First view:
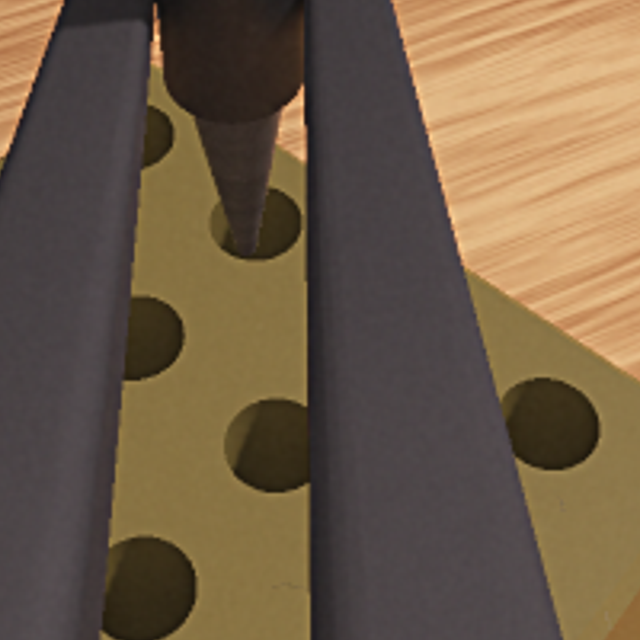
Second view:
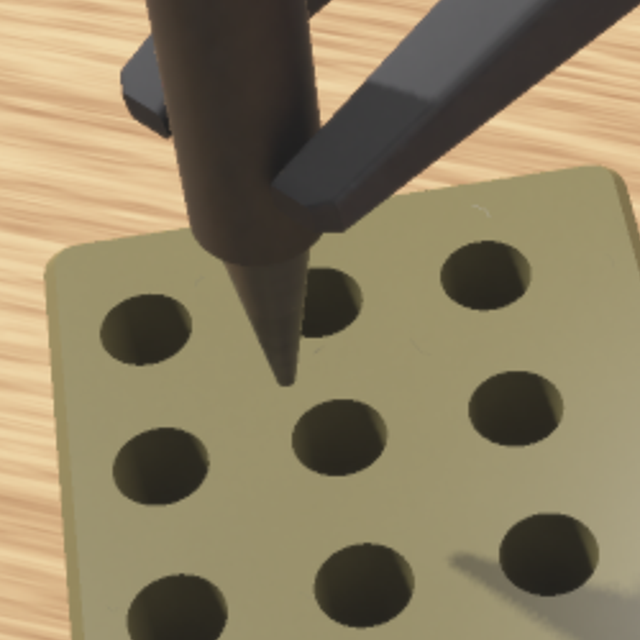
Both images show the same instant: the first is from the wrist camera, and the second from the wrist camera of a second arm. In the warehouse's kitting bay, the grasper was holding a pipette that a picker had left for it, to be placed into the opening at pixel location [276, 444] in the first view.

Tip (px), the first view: (246, 247)
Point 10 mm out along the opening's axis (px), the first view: (275, 390)
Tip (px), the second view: (286, 379)
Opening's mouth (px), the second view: (339, 437)
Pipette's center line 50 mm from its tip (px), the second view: (233, 42)
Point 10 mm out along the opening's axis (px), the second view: (331, 385)
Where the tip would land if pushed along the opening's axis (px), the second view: (308, 498)
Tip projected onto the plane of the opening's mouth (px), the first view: (248, 374)

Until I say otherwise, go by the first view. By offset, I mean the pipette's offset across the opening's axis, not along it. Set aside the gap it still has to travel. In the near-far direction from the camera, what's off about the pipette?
It's too far from the camera.

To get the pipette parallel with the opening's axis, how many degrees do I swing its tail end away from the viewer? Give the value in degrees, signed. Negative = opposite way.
0.1

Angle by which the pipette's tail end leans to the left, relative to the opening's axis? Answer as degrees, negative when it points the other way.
1.6

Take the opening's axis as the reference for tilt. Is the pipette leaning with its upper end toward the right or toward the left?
Its upper end is leaning toward the left.
